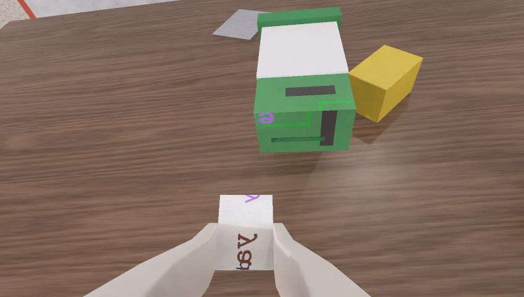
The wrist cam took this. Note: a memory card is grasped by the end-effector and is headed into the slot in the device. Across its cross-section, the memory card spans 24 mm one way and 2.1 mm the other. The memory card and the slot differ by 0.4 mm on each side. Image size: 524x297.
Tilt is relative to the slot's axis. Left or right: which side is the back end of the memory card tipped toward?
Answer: Right

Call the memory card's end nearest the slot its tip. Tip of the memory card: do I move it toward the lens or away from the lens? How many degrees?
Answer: Away from the lens, 11°

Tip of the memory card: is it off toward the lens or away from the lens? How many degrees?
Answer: Toward the lens, 11°

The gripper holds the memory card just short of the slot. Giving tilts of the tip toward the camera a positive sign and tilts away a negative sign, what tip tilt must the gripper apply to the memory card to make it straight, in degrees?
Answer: -11°

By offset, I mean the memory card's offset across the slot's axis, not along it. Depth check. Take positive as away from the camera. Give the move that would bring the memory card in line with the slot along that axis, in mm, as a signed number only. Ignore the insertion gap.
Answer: -15.3

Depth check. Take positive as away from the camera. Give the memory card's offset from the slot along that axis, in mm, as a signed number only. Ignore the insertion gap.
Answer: +15.3

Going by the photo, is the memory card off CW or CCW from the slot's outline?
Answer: It's off 7° CW.

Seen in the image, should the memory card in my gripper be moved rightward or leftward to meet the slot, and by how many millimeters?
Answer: Rightward, 22.7 mm

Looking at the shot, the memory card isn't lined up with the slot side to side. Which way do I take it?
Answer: Right

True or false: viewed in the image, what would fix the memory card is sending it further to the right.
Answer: True
